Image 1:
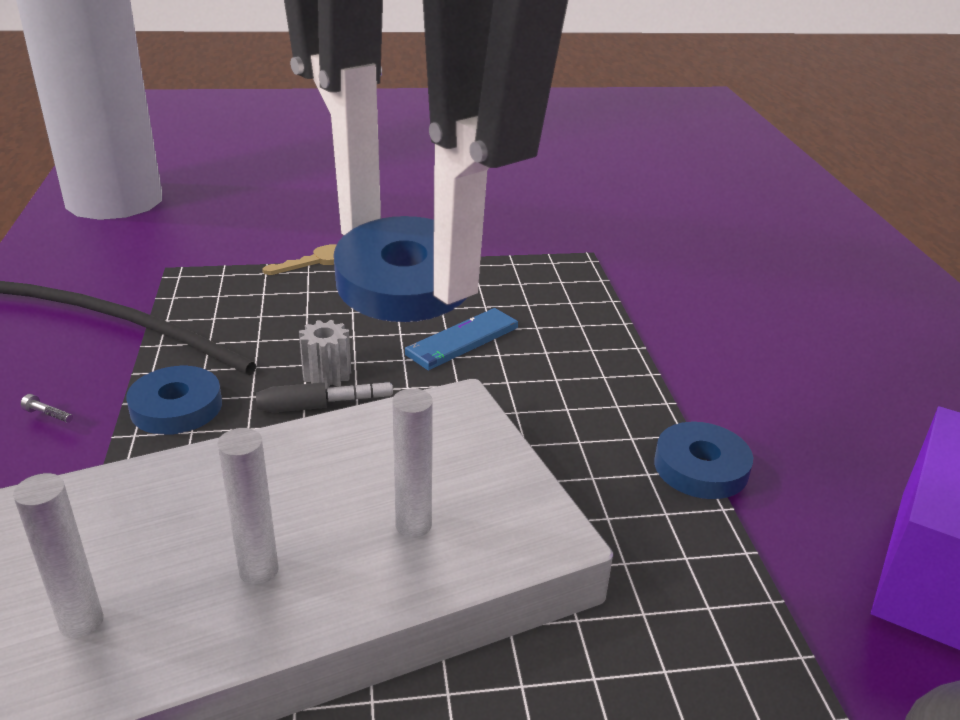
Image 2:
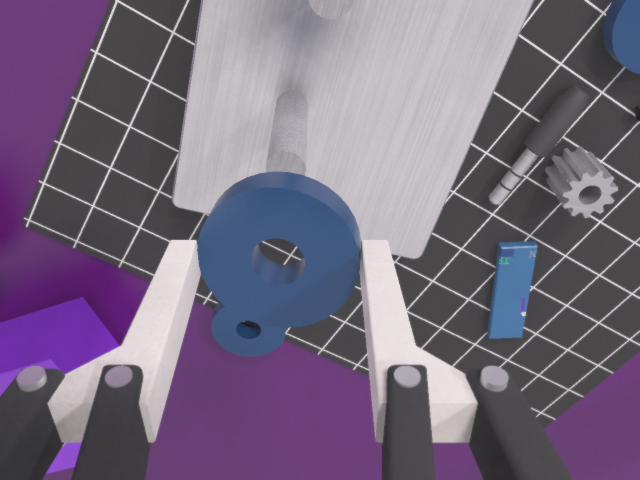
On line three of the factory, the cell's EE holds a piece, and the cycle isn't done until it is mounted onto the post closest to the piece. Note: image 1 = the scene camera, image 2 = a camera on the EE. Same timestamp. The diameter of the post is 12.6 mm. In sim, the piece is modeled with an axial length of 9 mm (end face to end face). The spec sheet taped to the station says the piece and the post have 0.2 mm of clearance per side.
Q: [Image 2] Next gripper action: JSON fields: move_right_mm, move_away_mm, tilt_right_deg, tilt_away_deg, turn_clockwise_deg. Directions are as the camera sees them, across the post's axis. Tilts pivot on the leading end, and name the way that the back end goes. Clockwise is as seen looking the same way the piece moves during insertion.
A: {"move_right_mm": -1.3, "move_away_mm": 1.4, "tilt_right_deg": 6, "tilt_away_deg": 4, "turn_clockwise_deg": 0}
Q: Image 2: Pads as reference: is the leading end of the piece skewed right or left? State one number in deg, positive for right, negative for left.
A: 5
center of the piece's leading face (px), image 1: [404, 280]
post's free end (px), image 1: [412, 400]
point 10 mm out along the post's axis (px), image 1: [412, 374]
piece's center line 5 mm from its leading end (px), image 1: [404, 266]
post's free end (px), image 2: [285, 169]
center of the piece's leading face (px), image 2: [283, 242]
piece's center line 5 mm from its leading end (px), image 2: [280, 252]
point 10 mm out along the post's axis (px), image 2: [284, 184]
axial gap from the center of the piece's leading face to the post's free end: 43 mm
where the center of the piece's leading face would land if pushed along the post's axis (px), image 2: [290, 165]
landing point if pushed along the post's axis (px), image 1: [406, 399]
